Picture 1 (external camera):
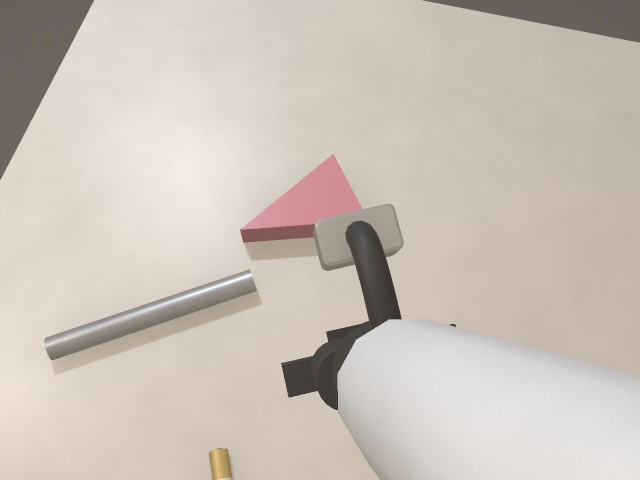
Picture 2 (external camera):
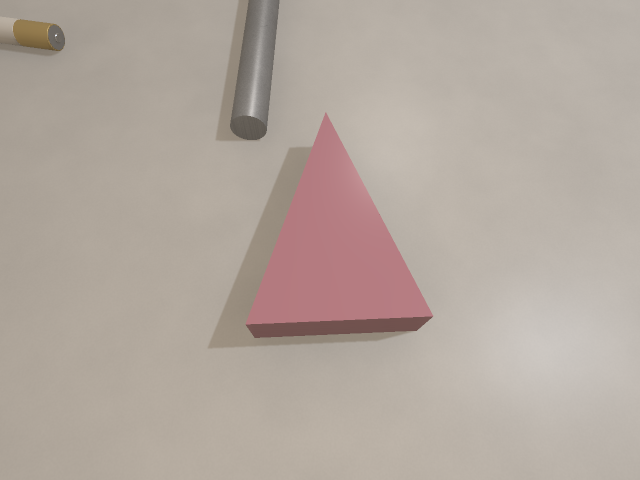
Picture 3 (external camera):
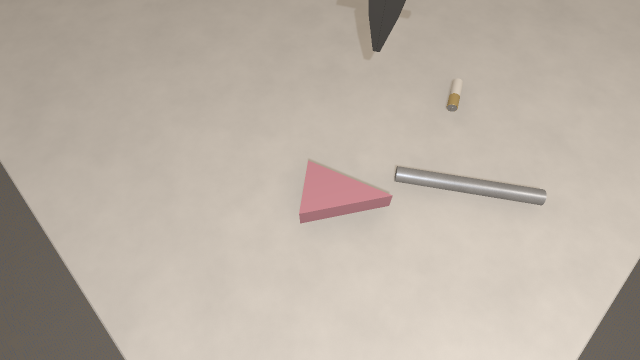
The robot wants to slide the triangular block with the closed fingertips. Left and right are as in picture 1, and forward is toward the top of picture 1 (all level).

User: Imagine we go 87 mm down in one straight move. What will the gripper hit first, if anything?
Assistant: Nothing
